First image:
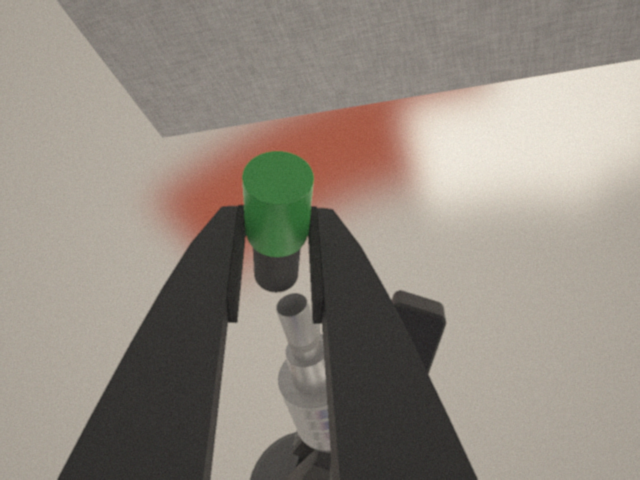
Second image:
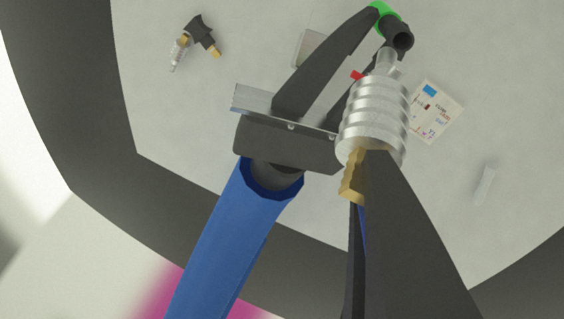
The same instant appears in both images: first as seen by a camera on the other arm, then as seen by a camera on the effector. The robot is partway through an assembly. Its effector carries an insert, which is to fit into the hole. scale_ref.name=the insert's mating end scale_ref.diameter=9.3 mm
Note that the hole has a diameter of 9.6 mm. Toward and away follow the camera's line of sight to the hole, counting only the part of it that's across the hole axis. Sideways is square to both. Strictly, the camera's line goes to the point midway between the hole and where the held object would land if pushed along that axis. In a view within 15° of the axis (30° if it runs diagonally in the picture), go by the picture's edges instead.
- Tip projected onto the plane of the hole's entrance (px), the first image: (292, 300)
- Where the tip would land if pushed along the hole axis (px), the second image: (386, 51)
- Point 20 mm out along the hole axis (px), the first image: (275, 305)
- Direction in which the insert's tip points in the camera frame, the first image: [-0.21, -0.77, -0.60]
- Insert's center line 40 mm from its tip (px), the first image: (320, 388)
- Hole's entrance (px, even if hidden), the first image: (276, 273)
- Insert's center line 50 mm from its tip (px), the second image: (373, 136)
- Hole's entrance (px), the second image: (402, 41)

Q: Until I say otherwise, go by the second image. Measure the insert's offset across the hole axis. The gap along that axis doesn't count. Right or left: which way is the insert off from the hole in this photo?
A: It's off to the left.
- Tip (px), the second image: (387, 54)
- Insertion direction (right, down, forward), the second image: [0.00, -0.76, 0.65]
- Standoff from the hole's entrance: 3 mm
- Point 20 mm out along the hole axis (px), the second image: (418, 62)
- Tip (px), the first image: (291, 304)
